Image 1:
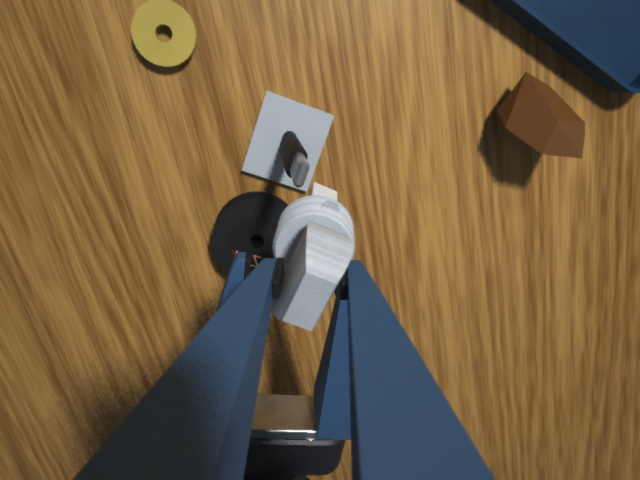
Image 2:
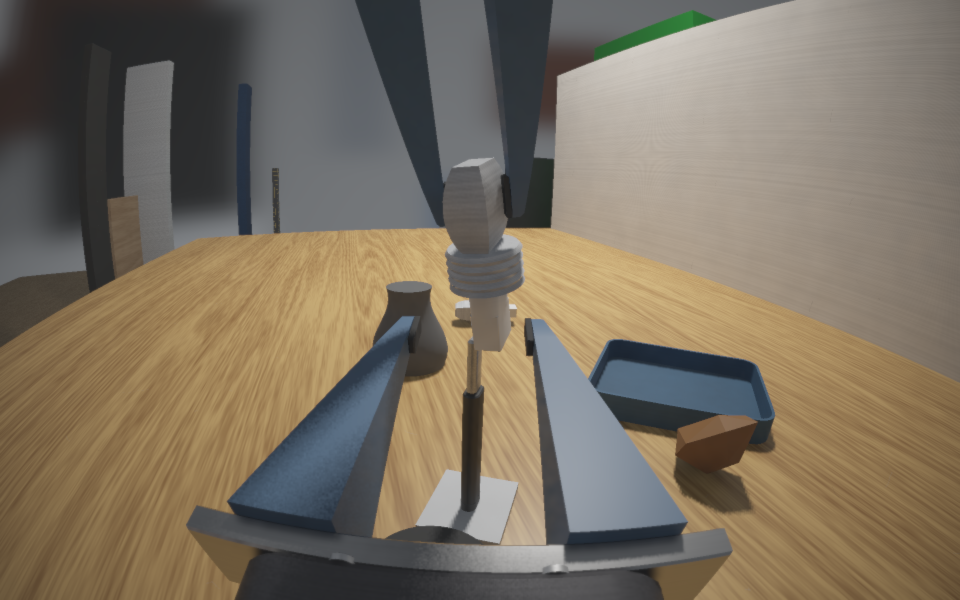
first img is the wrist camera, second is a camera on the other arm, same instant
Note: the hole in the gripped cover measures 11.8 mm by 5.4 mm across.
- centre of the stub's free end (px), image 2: (475, 336)
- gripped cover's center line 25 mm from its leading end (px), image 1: (314, 233)
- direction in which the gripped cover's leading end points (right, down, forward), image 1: [0.03, -0.47, 0.88]

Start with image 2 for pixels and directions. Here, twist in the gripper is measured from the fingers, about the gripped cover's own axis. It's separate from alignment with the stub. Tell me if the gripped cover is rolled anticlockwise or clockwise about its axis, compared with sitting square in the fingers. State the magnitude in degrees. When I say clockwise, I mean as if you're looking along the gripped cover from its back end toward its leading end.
clockwise, 23°
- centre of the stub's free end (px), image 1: (301, 174)
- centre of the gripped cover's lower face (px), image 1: (317, 204)
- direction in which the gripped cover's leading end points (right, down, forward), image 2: [0.11, 0.90, 0.42]
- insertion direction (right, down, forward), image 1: [-0.13, -0.33, 0.93]
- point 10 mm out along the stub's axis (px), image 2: (476, 313)
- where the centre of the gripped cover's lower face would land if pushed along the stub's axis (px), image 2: (493, 347)
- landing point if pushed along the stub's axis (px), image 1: (316, 202)

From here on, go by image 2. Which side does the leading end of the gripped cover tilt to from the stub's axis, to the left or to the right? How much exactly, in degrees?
right, 8°

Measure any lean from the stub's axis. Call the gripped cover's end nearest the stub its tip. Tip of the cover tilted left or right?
Right

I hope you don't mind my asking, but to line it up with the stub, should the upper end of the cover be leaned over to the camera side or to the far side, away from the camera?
Far side

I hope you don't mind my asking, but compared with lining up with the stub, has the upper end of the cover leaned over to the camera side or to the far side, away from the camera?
Camera side
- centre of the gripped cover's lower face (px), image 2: (493, 339)

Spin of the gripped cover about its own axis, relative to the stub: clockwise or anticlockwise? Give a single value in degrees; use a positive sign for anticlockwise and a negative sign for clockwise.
-3

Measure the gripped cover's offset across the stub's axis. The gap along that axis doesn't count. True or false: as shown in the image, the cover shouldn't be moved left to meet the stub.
False

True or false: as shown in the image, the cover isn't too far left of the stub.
True

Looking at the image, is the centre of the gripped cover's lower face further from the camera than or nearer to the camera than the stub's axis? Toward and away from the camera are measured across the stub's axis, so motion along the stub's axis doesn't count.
nearer
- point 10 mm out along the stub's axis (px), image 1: (304, 180)

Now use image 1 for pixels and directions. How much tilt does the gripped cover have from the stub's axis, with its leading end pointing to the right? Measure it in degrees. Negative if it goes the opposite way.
9

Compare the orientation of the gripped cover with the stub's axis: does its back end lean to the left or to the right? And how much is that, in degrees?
left, 9°
